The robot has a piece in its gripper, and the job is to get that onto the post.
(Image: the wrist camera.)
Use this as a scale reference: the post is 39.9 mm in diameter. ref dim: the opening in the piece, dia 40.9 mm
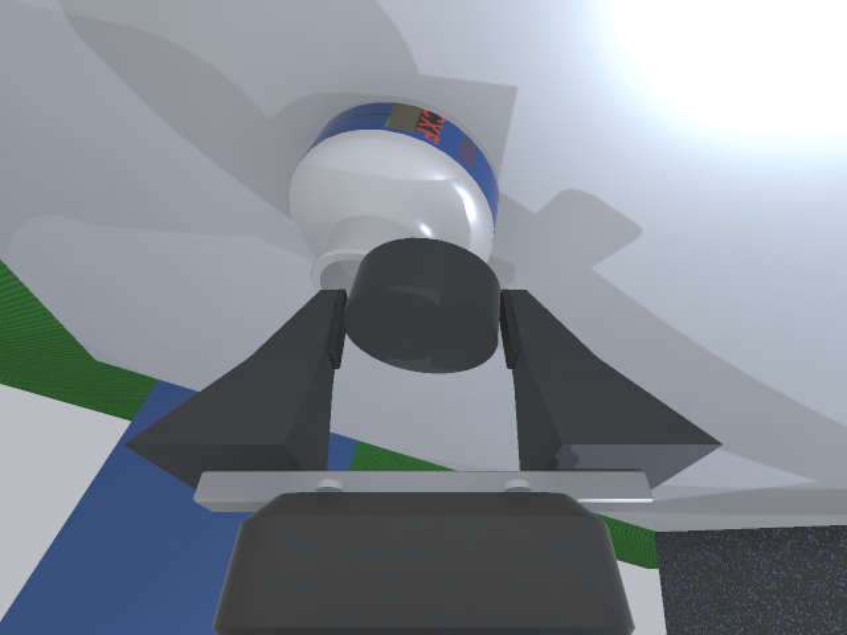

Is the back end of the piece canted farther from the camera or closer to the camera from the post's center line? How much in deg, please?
closer, 1°

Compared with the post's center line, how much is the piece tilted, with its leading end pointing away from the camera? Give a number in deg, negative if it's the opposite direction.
+1

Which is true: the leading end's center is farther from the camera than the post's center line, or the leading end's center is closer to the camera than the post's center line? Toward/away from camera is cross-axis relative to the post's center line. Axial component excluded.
closer

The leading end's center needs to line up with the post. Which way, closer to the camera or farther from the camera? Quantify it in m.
farther, 0.013 m

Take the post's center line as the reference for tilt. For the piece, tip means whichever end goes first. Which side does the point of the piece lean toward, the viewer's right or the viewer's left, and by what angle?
The viewer's left, 3°

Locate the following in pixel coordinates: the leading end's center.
(427, 290)

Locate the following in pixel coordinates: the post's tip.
(367, 294)

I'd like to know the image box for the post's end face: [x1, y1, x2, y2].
[311, 253, 423, 327]

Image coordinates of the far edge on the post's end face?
(361, 323)

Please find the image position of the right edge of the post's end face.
(421, 311)

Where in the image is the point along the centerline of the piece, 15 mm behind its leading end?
(420, 331)

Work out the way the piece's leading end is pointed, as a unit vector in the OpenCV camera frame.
[0.15, -0.81, 0.57]

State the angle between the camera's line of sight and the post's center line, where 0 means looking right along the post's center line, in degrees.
55°

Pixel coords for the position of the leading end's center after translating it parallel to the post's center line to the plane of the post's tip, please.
(428, 287)

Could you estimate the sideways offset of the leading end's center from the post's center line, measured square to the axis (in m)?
0.022 m
